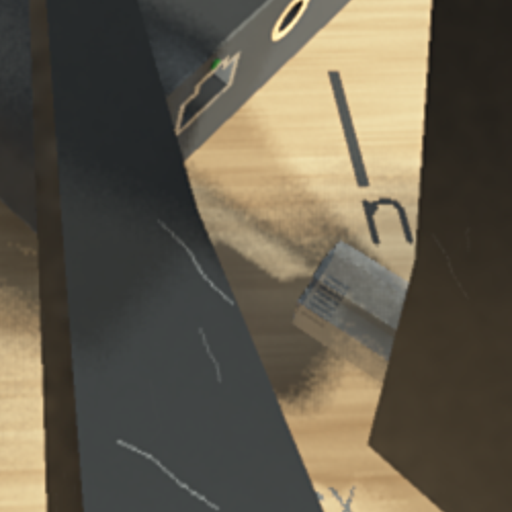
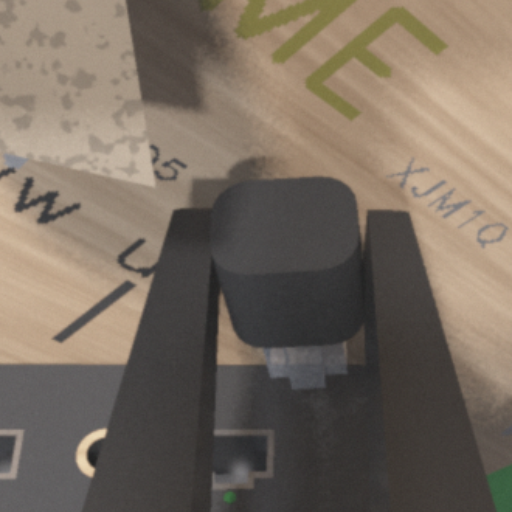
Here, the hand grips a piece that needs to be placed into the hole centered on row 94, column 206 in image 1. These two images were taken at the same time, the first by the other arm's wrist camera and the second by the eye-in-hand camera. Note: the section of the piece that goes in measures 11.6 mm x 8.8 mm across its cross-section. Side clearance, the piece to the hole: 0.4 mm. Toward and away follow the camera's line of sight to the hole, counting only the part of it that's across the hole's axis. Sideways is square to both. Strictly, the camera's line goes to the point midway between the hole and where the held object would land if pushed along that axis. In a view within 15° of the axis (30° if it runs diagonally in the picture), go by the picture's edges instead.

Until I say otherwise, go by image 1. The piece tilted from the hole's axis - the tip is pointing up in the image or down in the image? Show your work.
Tip at (314, 280)
10 mm back along its center line: (381, 323)
If it were straight, that would be at (375, 331)
The difference has a component of 9.3 px up in the image
At about 7.4 px/mm, that's 9.3 / 7.4 = 1.3 mm
Its back end leans asin(1.3 / 10) = 7° that way, so its tip points down in the image
Final answer: Down
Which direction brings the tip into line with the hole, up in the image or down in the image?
Up
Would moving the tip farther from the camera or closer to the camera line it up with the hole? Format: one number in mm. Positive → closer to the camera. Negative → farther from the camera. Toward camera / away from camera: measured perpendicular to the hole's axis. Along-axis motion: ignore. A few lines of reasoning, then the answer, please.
Image 1: tip at (314, 280), hole at (206, 94)
Image 2: tip at (308, 357), hole at (231, 453)
Let g be the gap along the axis, d the offset away from image 1's camera, and s the offset downward in image 1
s ≈ 11.5 mm
In image 1 it looks 27.1 mm out along the axis: 0.97 g + 0.26 d - 0.01 s = 27.1
In image 2 it looks 13.2 mm out along the axis: 0.48 g + 0.81 d + 0.33 s = 13.2
Solving: g = 29.7 mm, d = -6.0 mm
Final answer: -6.0
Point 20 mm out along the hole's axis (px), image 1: (311, 176)
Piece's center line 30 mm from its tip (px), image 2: (286, 239)
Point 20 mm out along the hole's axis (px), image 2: (226, 393)
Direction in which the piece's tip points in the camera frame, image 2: [0.06, 0.50, 0.86]
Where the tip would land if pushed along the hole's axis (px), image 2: (306, 452)
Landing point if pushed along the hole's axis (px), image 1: (152, 146)
